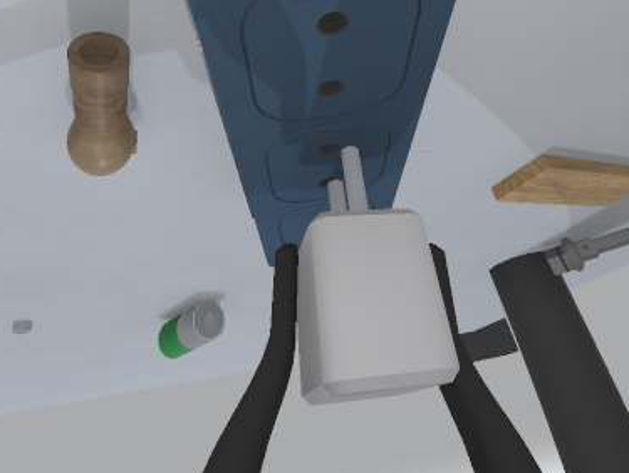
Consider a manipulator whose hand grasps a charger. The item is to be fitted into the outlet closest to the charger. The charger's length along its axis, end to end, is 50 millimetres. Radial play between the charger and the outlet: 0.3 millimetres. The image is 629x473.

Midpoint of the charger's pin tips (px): (341, 166)
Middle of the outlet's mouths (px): (328, 167)
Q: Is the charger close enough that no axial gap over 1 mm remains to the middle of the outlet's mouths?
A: Yes
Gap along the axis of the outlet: 0.0005 m
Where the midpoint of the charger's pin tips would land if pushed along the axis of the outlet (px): (341, 164)
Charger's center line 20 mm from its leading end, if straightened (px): (359, 240)
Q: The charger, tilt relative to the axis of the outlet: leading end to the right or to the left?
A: Right
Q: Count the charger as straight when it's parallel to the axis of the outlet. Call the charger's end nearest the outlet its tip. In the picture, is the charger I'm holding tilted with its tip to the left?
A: No
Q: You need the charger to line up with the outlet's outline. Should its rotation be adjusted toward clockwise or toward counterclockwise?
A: It should be adjusted toward counterclockwise.
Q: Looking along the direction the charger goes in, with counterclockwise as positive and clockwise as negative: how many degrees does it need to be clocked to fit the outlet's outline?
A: 9°
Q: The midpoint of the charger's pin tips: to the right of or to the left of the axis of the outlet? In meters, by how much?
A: Right, 0.0034 m
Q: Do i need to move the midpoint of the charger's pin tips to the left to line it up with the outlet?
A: Yes
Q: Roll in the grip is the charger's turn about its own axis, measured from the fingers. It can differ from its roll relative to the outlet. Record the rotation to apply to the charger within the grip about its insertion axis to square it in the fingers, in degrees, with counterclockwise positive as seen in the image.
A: +10°
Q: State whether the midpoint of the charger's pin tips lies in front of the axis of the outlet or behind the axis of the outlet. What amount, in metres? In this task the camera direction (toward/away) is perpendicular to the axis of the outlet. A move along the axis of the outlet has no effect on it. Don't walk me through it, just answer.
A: Behind, 0.0005 m
